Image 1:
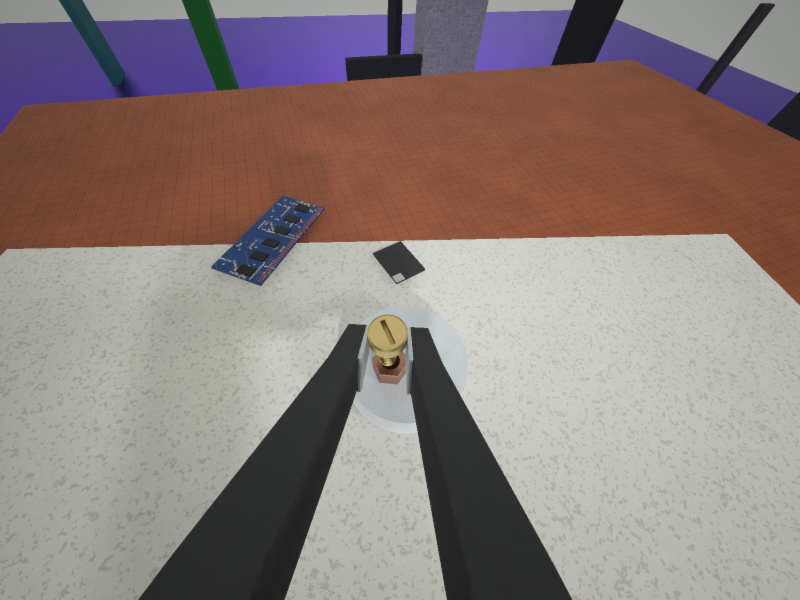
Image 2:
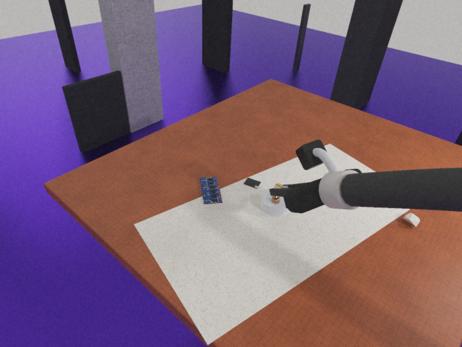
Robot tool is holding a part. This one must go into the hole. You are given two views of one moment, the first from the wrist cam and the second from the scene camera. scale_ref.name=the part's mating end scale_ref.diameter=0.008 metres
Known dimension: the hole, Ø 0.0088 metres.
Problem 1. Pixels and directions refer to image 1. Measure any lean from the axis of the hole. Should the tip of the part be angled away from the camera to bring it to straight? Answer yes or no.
no
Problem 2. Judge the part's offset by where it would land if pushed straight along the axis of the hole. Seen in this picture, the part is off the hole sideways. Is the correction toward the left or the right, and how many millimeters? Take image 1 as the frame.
Toward the right, 1.3 mm
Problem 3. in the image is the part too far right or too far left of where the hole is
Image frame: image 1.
too far left
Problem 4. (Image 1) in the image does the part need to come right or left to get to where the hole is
right
